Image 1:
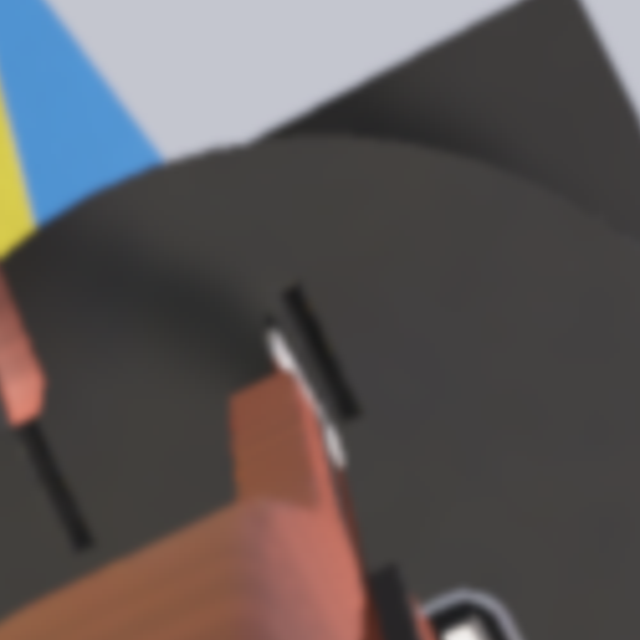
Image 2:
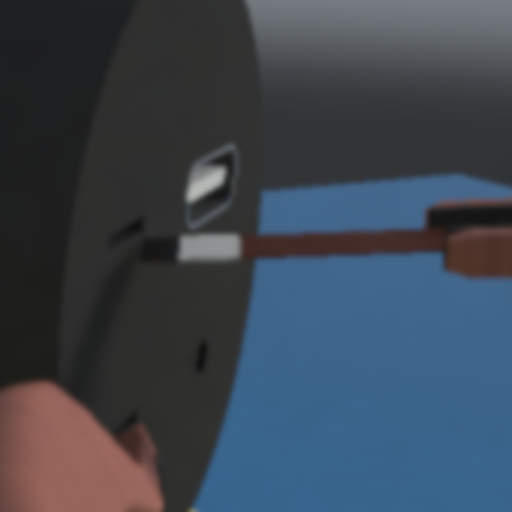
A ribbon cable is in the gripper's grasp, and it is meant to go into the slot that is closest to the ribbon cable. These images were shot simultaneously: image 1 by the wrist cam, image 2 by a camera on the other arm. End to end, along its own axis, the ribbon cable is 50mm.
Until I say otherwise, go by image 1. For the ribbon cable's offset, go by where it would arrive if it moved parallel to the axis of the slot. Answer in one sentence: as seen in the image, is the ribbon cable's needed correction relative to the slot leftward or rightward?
Its needed correction is rightward.
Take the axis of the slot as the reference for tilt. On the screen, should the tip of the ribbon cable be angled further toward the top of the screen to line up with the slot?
No
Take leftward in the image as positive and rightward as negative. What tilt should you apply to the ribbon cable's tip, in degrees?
-12°
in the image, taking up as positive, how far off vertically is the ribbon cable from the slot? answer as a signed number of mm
-1.1 mm
